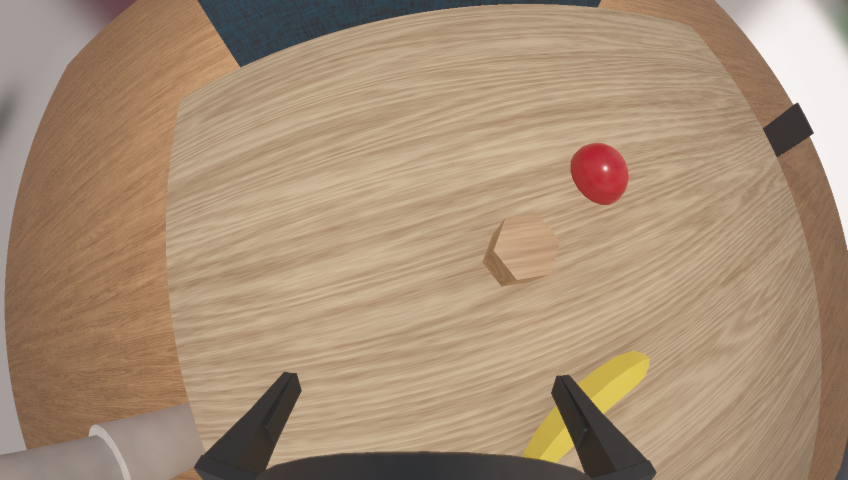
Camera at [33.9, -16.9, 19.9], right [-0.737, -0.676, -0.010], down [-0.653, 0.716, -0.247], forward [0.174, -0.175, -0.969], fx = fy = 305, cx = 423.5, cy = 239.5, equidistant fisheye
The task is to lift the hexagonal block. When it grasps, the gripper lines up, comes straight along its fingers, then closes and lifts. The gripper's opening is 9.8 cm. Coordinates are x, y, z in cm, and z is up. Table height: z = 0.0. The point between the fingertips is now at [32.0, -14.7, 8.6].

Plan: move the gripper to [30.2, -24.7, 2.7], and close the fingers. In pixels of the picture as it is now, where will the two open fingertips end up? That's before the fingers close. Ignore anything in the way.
[481, 256] and [621, 255]

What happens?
It's held firmly, and lifts cleanly.

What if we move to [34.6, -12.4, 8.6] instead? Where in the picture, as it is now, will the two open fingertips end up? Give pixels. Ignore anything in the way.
[228, 367] and [464, 390]

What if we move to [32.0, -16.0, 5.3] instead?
[342, 352] and [542, 351]

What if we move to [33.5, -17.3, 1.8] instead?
[355, 312] and [518, 313]

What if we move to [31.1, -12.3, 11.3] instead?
[247, 455] and [551, 470]

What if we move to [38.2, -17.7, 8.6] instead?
[254, 223] and [485, 223]

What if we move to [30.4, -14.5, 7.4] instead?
[333, 404] and [561, 401]

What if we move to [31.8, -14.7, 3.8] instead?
[336, 366] and [519, 367]

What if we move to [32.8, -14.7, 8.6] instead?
[285, 366] and [538, 372]
